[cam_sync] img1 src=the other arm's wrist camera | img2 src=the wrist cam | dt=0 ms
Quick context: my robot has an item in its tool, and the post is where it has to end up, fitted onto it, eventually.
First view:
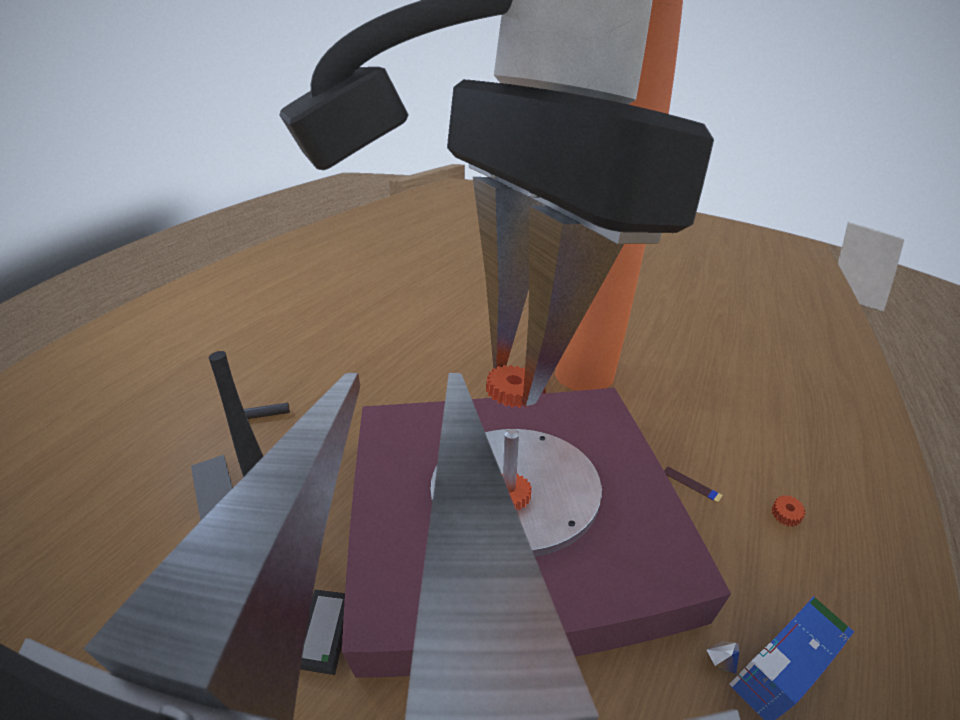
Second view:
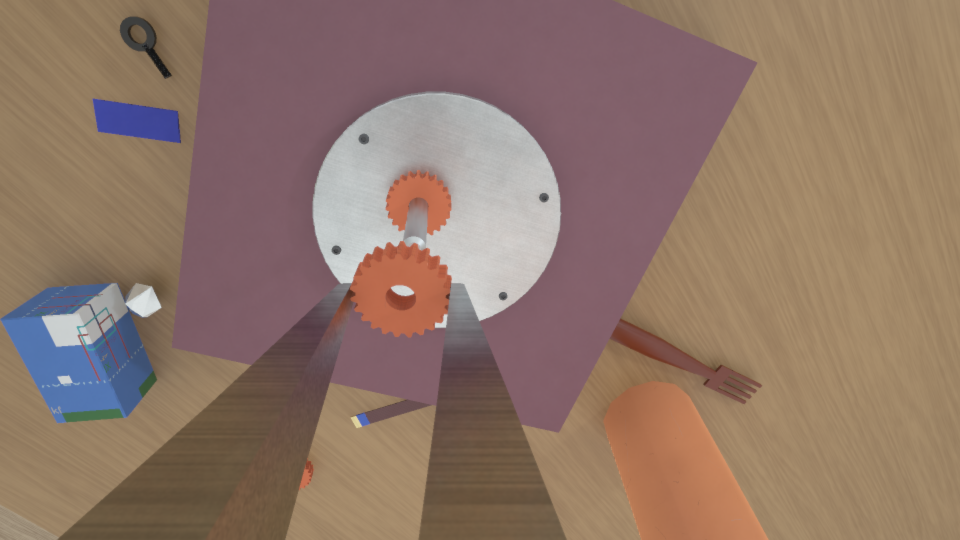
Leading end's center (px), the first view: (512, 391)
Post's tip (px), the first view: (511, 431)
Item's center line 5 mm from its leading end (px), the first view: (513, 383)
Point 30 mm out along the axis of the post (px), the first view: (513, 389)
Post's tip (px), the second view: (413, 249)
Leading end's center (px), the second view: (404, 283)
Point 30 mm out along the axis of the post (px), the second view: (408, 288)
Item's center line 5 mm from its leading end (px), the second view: (402, 293)
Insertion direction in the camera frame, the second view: [-0.07, -0.44, 0.90]
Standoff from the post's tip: 2.99 cm
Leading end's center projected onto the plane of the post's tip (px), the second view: (409, 244)
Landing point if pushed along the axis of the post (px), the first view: (510, 433)

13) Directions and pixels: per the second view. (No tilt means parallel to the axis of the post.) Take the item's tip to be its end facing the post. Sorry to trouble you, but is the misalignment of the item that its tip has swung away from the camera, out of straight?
No

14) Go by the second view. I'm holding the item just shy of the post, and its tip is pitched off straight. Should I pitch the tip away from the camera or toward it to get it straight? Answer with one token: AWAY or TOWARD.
AWAY

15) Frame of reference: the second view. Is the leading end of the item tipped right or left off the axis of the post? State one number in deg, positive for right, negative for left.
3

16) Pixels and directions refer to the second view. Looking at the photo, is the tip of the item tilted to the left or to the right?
To the right.

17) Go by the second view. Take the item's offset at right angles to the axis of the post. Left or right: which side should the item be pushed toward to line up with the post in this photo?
right

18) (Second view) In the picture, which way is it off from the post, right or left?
left

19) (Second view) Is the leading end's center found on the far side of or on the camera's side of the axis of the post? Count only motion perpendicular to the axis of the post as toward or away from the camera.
Camera's side

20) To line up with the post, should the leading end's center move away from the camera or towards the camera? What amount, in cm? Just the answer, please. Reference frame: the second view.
Away, 0.15 cm

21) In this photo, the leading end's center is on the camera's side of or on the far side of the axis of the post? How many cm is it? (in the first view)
Camera's side, 0.20 cm

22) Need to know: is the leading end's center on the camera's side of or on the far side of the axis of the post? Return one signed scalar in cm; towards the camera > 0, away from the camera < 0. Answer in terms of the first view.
0.20
